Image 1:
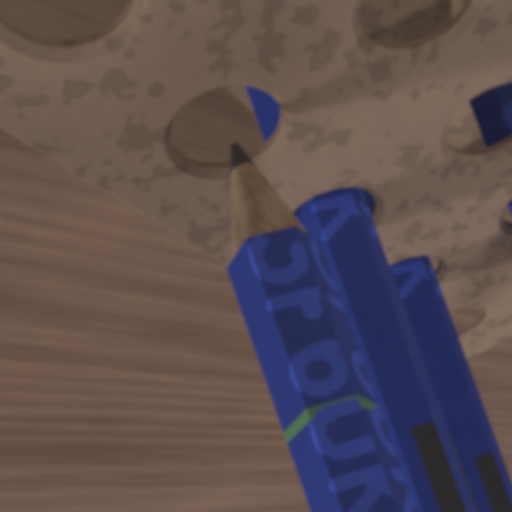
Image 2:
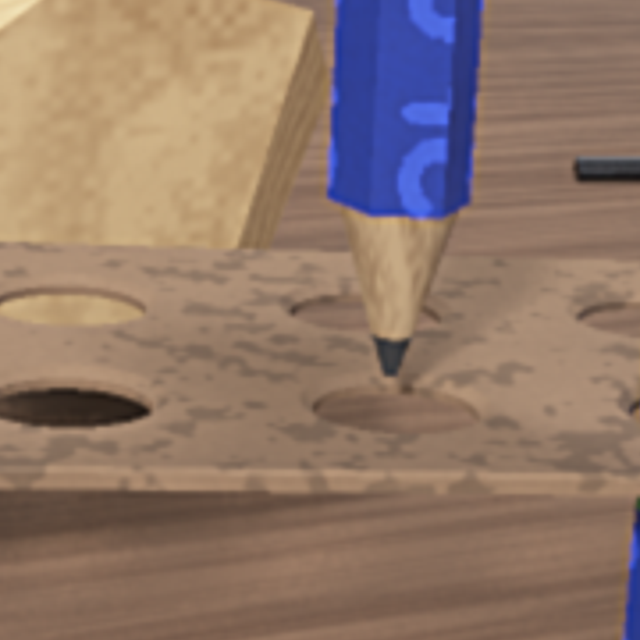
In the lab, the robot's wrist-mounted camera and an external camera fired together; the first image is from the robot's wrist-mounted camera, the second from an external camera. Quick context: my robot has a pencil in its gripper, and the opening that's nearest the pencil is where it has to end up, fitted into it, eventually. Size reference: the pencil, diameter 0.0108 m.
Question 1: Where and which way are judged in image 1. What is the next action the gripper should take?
It's lined up and straight, so guide it straight in.
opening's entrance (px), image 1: [229, 135]
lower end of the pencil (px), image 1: [235, 146]
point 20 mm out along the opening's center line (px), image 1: [285, 295]
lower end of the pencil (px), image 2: [389, 375]
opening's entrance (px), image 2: [396, 401]
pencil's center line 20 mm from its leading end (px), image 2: [403, 118]
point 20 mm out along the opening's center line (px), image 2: [410, 147]
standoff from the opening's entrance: 2.0 mm
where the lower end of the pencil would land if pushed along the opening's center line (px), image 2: [388, 400]
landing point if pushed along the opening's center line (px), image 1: [229, 130]
